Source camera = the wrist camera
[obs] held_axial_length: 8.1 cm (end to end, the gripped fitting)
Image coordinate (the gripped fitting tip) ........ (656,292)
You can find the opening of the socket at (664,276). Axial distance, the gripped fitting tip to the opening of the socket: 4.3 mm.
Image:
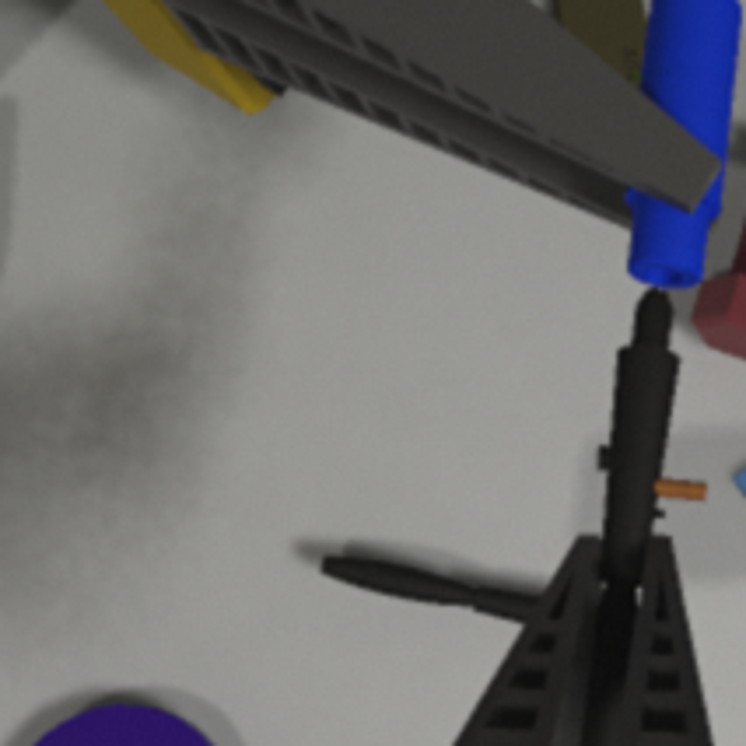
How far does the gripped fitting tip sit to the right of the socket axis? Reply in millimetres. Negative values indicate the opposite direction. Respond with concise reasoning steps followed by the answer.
Leading end at (656,292), socket at (664,276)
Gap along the axis ≈ 4.3 mm
Pushed straight in, it lands at (659,264)
Its miss has a component of 5.6 px to the left
Scale that way ≈ 6.57 px/mm
Offset = 5.6 / 6.57 = 0.9 mm
So: -0.9
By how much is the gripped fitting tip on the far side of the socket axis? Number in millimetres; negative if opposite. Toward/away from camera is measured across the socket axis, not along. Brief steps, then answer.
Leading end at (656,292), socket at (664,276)
Gap along the axis ≈ 4.3 mm
Pushed straight in, it lands at (659,264)
Its miss has a component of 11.0 px nearer to the camera
Scale that way ≈ 2.24 px/mm
Offset = 11.0 / 2.24 = 4.9 mm
So: -4.9
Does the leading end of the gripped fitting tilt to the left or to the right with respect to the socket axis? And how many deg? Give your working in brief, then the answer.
Leading end at (656,292)
50 mm back along its center line: (616,620)
If it were straight, that would be at (616,623)
The difference has a component of 0.1 px to the left
At about 7.01 px/mm, that's 0.1 / 7.01 = 0.0 mm
Its tail end leans asin(0.0 / 50) = 0° that way
So: 0°
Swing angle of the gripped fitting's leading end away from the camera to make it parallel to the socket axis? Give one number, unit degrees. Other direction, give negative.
-5
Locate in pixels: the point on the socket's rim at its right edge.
(684,279)
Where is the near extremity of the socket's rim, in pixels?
(665,269)
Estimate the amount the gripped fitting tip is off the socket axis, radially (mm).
5.0
